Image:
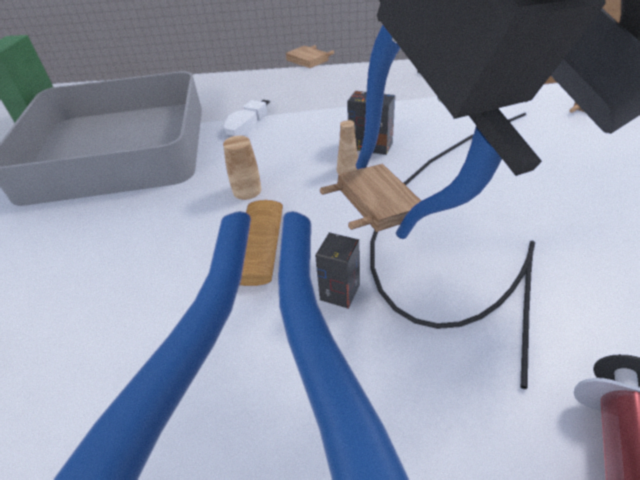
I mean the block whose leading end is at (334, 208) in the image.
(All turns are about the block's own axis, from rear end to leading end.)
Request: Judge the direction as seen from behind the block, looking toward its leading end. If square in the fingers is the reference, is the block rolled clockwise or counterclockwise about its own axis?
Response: clockwise

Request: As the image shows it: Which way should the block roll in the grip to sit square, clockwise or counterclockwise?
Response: clockwise

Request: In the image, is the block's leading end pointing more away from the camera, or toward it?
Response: toward

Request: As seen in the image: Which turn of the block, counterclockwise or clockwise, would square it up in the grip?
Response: clockwise
